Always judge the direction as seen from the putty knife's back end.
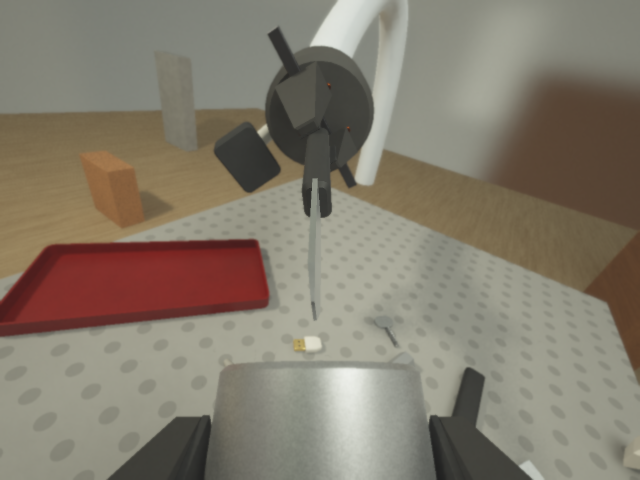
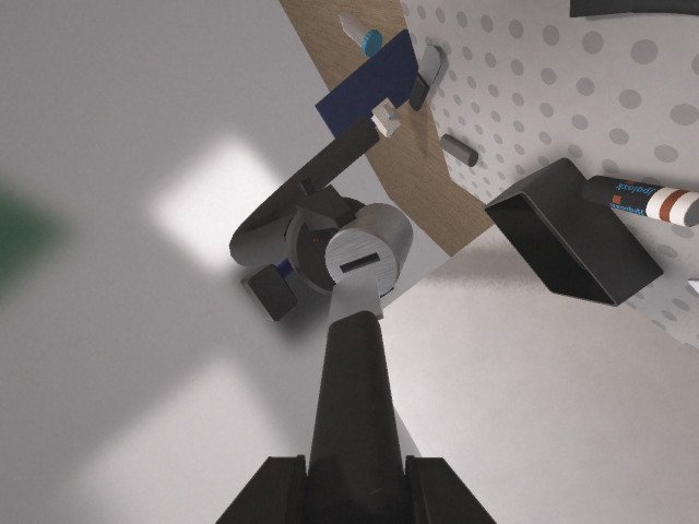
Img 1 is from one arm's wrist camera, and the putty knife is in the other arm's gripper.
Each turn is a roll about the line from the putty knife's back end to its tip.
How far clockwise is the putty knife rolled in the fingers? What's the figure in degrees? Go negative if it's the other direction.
-24

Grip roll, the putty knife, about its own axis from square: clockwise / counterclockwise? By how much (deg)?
24° counterclockwise
